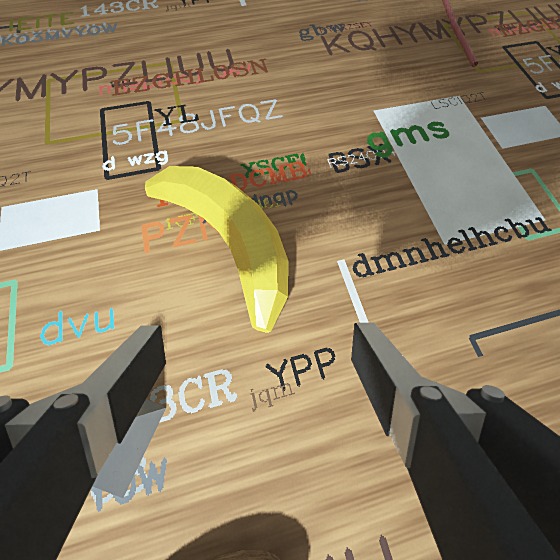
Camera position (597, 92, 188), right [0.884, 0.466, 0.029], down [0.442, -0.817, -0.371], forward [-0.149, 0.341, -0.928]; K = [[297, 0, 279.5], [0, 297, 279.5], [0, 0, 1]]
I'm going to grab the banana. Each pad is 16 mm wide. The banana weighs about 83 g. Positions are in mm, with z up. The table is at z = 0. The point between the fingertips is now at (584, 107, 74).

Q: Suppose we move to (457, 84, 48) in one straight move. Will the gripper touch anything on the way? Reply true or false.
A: false

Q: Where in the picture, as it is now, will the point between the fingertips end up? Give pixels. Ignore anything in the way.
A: (14, 271)

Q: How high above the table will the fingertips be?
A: 48 mm
